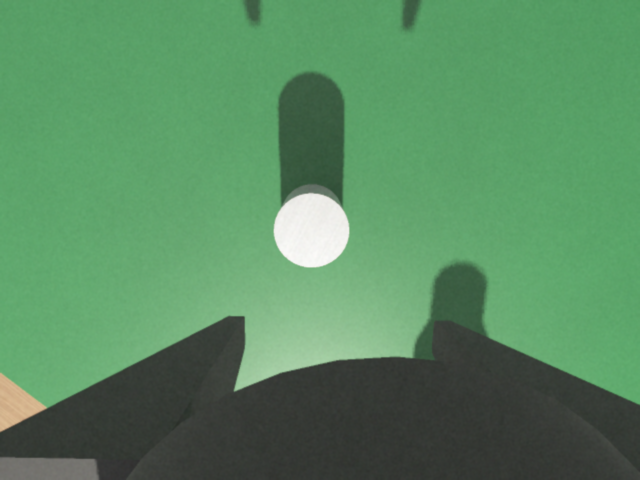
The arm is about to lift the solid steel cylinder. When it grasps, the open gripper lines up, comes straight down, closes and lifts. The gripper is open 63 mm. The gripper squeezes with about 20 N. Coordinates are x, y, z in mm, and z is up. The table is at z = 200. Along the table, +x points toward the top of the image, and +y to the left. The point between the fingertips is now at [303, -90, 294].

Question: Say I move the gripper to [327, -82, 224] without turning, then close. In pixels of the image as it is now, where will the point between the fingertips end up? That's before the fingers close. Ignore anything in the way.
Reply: [315, 224]

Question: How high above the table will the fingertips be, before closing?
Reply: 24 mm

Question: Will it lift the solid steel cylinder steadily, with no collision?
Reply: Yes.

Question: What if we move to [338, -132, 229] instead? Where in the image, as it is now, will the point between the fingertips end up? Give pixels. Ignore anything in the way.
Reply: [423, 202]

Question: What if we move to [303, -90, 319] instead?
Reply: [342, 370]
